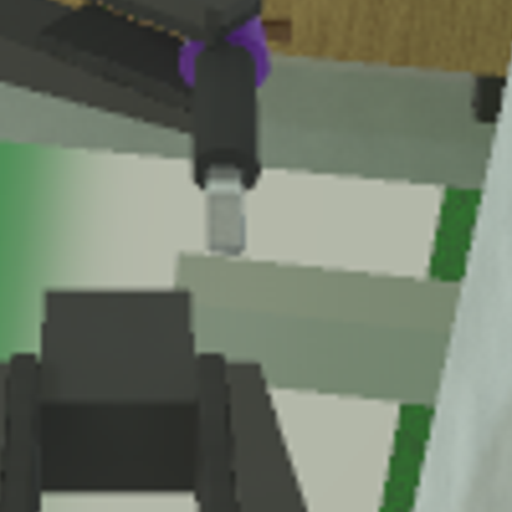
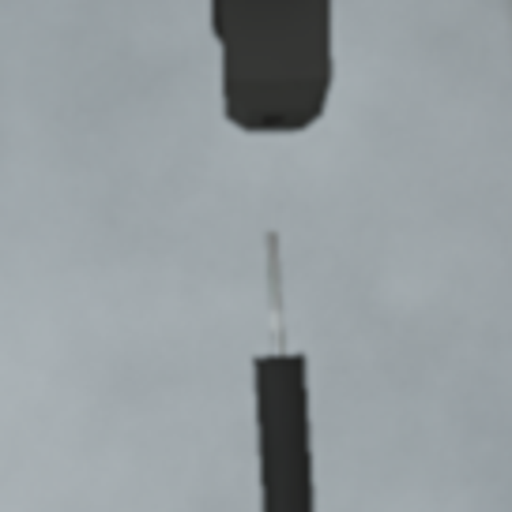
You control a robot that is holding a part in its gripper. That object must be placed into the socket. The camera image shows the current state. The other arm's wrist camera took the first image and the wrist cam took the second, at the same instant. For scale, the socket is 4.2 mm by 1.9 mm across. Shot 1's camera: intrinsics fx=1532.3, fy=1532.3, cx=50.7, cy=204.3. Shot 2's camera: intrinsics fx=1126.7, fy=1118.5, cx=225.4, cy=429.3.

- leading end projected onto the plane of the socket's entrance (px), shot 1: (232, 315)
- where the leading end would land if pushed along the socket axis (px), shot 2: (270, 147)
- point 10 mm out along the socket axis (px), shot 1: (115, 247)
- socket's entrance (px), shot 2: (273, 121)
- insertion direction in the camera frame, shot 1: [-0.03, 0.59, -0.80]
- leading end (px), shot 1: (225, 249)

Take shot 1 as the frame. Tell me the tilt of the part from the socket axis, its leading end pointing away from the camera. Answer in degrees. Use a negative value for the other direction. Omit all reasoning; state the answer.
-3

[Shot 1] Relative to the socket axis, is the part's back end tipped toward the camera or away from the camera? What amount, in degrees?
away, 3 deg
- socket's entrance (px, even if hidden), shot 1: (115, 315)
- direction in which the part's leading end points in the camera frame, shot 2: [-0.06, -1.00, -0.06]

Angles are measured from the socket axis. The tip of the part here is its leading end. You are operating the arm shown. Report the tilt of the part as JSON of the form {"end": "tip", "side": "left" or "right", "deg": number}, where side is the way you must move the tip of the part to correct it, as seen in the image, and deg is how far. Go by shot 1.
{"end": "tip", "side": "right", "deg": 3}

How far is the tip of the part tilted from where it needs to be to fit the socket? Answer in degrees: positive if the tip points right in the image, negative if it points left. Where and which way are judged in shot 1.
-3°

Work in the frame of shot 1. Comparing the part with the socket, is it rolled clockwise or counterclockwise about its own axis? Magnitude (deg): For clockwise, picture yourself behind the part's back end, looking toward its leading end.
Can't tell exactly from this view: probably between 22 deg clockwise and 8 deg counterclockwise. A closer look or another angle would help.

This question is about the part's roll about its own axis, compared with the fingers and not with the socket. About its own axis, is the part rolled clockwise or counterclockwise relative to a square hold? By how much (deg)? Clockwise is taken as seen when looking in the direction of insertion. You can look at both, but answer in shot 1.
Hard to tell from this view: somewhere between 7 deg clockwise and 22 deg counterclockwise. I'd look again from closer, or from another side.
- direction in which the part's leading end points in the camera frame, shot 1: [-0.09, 0.55, -0.83]
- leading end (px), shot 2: (271, 233)
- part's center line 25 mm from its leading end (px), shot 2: (285, 456)
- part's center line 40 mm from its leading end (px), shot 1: (224, 51)
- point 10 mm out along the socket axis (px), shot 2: (274, 218)

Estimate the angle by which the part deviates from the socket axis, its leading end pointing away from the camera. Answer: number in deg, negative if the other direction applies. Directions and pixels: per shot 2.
-3
